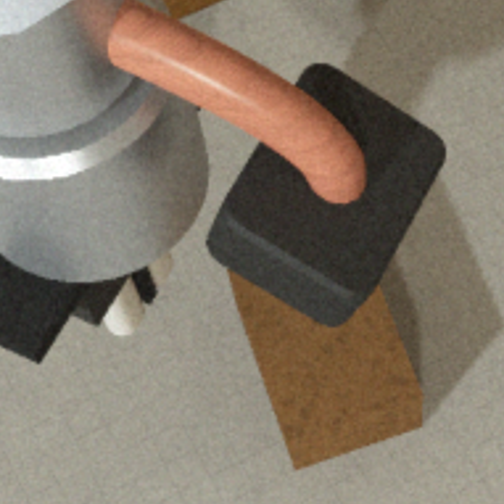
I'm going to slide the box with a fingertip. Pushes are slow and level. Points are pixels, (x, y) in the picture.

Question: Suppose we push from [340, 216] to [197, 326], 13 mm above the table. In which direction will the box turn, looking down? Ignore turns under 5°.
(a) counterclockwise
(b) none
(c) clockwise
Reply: a
